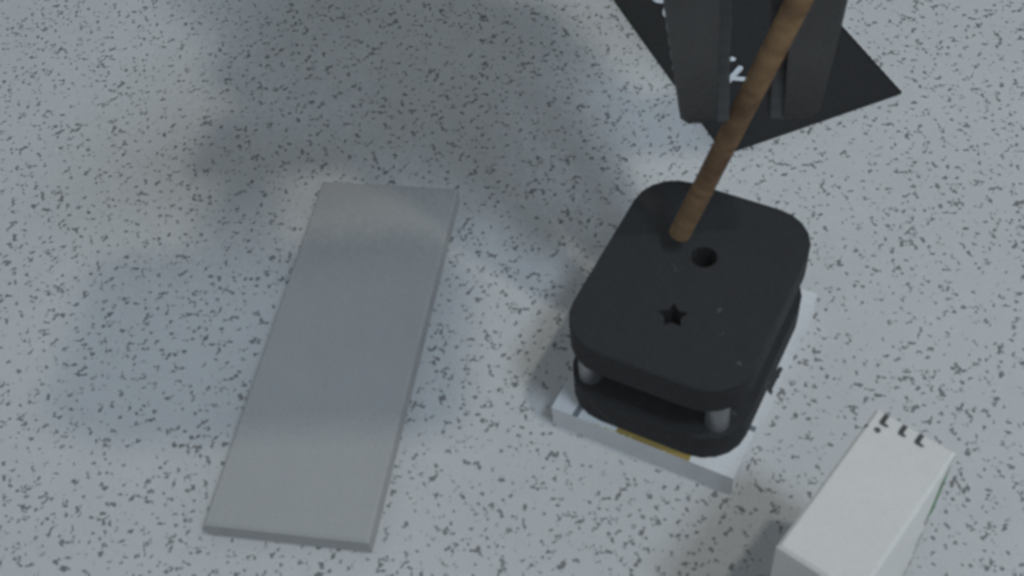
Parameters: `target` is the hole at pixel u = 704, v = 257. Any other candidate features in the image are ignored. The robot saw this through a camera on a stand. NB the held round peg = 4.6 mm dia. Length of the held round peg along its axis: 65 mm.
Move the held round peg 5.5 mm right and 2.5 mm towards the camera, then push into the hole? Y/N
No. Tilt the held round peg's rear end 18° left and 3° towards the camera, pivoting on its leading end. Then make that move, and push it straight in.
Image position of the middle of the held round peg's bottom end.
(679, 234)
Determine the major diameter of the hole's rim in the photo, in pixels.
27 px
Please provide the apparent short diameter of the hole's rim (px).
21 px
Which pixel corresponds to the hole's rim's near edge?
(703, 267)
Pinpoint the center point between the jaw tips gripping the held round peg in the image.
(747, 116)
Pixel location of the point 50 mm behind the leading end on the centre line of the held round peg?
(771, 54)
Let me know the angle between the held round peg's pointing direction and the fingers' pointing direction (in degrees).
25°
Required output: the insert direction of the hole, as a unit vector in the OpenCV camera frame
[0.09, 0.62, 0.78]
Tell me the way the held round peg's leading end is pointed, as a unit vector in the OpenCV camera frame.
[-0.22, 0.61, 0.76]
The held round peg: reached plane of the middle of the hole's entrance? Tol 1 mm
no
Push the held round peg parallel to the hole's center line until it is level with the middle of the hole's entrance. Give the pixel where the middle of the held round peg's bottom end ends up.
(678, 247)
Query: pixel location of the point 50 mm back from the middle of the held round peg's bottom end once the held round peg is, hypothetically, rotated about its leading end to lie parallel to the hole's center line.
(685, 52)
